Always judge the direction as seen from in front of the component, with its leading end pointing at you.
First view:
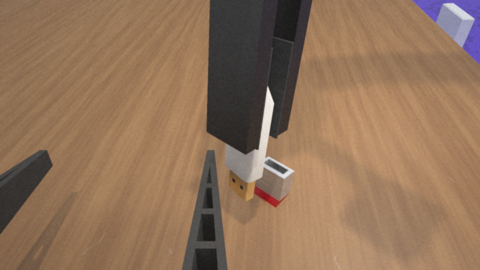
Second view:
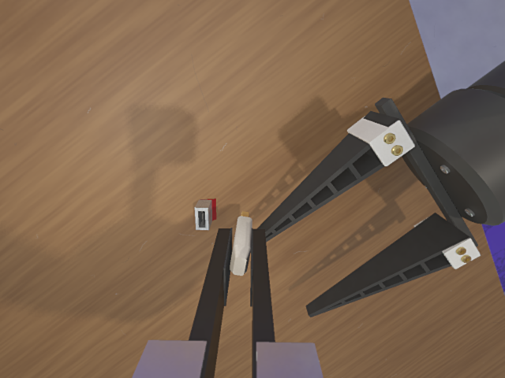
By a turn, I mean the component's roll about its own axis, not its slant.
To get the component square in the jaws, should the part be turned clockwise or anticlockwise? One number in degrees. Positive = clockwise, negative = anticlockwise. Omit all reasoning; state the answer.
9
